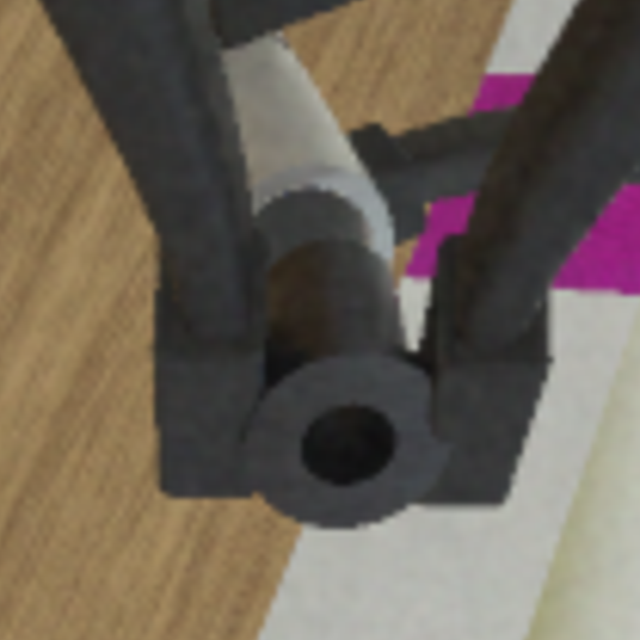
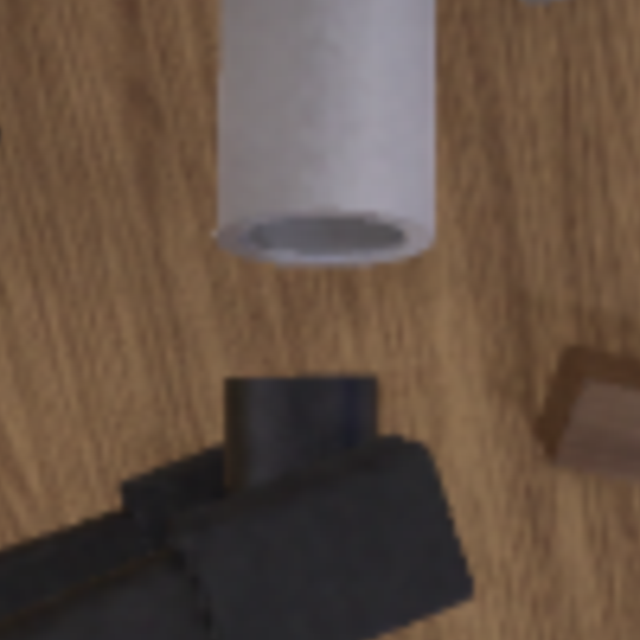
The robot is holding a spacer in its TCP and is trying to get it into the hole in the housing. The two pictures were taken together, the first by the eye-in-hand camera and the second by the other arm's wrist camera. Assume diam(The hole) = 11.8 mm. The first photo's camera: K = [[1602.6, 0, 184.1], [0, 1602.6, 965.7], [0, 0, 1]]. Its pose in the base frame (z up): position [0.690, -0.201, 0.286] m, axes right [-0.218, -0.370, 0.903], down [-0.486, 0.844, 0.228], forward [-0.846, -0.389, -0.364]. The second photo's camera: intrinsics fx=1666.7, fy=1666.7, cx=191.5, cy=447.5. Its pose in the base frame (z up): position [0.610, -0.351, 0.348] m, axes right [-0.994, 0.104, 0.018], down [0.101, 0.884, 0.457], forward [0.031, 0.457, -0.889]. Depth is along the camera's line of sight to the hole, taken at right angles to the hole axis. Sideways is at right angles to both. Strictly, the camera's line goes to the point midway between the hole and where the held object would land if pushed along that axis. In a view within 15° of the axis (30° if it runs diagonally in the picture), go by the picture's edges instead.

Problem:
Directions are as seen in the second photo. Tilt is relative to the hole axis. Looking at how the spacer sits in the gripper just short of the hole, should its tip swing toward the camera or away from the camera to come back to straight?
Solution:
Its tip should swing 10° away from the camera.
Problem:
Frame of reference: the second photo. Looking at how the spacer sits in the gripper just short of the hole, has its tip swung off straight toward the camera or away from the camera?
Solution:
Its tip has swung 10° toward the camera.
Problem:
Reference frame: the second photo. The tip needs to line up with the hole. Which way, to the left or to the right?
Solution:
right
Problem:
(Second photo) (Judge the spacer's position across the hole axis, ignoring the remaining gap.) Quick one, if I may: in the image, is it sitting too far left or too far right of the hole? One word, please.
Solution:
left
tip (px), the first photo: [325, 305]
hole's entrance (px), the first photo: [301, 261]
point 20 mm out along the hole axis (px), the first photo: [364, 386]
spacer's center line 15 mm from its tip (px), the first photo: [344, 423]
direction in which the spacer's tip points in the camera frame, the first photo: [-0.04, -0.82, 0.57]
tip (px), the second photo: [300, 377]
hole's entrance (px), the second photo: [324, 240]
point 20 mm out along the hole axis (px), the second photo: [321, 509]
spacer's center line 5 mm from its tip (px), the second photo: [302, 445]
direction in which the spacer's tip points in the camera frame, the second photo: [-0.03, -1.00, -0.03]
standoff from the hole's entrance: 10.3 mm
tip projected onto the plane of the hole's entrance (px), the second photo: [302, 240]
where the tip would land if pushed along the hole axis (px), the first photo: [295, 244]
